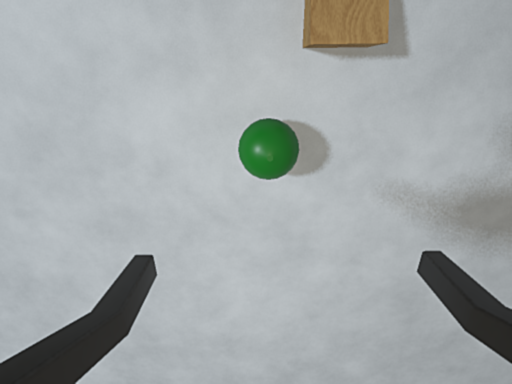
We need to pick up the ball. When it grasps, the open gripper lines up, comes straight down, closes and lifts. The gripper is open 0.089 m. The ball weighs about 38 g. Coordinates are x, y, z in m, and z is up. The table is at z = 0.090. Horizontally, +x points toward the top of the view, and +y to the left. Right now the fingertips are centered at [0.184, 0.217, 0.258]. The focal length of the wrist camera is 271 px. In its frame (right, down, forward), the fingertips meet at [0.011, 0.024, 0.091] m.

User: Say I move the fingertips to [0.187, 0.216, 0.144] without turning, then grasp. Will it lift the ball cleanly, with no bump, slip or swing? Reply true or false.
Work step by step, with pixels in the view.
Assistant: Open fingertips: [210, 158] and [334, 156]
Their height above the table: 0.054 m
Way in: clear.
Between the pads: nothing. They close 0.005 m short of it.
Answer: false

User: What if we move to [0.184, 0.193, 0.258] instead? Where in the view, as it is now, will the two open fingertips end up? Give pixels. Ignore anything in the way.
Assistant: [228, 265] and [491, 261]
